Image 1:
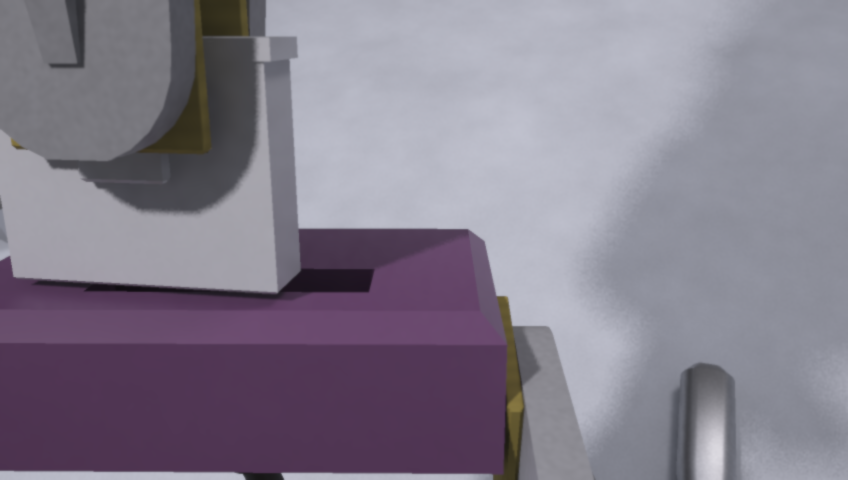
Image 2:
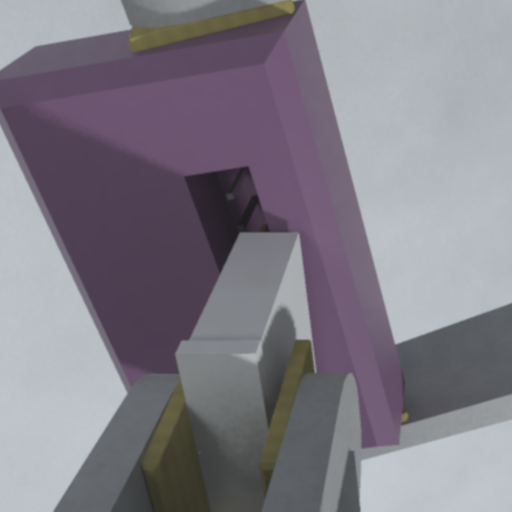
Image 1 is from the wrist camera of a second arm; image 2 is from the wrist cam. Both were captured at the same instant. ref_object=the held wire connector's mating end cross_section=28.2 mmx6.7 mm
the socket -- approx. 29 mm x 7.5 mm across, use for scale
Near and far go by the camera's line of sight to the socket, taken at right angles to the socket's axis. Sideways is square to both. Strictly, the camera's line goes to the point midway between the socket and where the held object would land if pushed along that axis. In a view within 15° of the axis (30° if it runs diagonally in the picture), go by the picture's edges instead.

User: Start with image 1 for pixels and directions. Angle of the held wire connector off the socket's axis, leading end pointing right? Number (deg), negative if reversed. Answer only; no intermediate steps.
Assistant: 0.0
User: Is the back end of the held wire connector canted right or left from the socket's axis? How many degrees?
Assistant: 0.0 deg
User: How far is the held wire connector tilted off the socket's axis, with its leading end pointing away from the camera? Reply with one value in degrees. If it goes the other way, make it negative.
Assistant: -0.3
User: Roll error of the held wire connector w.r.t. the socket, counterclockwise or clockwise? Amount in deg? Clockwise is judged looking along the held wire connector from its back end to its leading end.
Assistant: clockwise, 9.1 deg
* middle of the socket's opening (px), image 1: [235, 279]
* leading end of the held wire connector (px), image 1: [159, 276]
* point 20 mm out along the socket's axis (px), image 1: [220, 87]
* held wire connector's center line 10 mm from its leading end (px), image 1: [148, 181]
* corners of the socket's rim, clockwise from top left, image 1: [82, 291], [113, 268], [374, 268], [369, 292]
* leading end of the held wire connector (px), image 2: [284, 331]
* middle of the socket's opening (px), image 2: [253, 279]
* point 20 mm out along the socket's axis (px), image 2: [210, 388]
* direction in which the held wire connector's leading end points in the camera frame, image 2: [0.00, -0.50, 0.86]
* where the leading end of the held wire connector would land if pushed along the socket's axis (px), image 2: [285, 327]
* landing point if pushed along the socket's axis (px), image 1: [160, 285]
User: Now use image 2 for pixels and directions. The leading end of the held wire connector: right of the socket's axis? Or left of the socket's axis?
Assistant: right
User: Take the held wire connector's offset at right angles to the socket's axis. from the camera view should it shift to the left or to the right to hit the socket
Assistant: to the left
